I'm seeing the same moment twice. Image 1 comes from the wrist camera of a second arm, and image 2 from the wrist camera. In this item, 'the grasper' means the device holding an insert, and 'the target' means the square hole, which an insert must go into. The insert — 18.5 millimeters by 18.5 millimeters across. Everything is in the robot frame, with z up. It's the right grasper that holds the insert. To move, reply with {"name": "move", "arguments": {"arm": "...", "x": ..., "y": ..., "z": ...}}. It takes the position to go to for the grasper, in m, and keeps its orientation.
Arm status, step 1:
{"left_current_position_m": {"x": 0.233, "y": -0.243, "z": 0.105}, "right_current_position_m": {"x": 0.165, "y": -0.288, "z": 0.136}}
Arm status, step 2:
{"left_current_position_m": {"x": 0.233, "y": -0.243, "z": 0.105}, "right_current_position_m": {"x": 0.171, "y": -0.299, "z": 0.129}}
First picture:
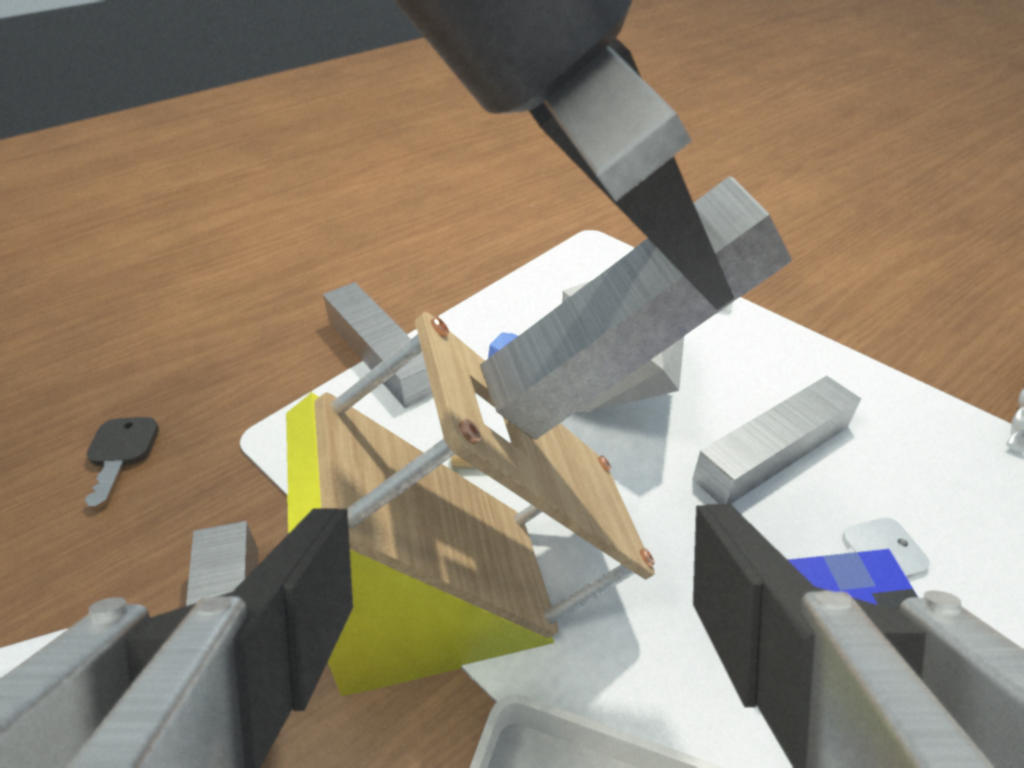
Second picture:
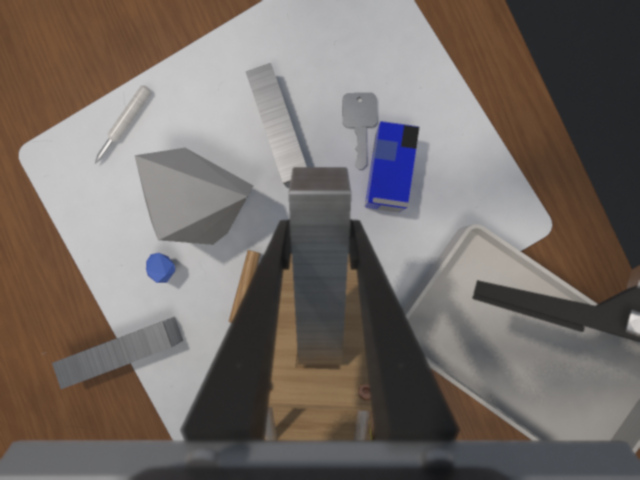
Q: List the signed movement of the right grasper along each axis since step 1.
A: {"x": 0.006, "y": -0.011, "z": -0.007}
